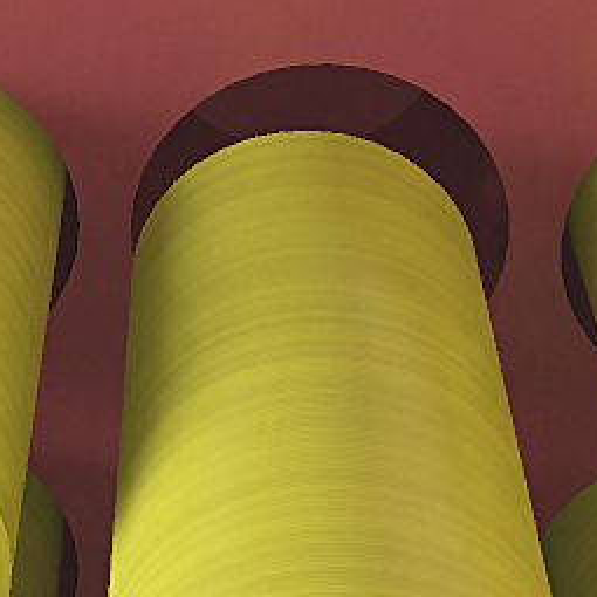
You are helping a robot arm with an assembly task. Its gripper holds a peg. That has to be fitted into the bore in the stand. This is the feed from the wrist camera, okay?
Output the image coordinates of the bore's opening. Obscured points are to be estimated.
(319, 233)
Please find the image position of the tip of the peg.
(303, 271)
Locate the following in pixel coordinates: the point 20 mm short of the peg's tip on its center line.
(313, 405)
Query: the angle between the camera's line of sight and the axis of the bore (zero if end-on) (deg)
31
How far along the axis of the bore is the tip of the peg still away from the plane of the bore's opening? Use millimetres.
3.3 mm
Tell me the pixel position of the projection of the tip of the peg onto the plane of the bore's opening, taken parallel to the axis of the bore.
(301, 252)
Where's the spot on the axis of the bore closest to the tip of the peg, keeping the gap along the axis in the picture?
(321, 252)
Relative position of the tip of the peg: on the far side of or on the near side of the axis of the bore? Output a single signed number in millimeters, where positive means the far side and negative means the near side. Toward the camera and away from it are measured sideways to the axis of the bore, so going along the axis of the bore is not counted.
1.8
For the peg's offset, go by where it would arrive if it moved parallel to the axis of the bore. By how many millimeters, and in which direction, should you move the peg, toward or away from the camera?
1.8 mm toward the camera
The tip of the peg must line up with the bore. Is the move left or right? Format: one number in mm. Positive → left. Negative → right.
-1.7
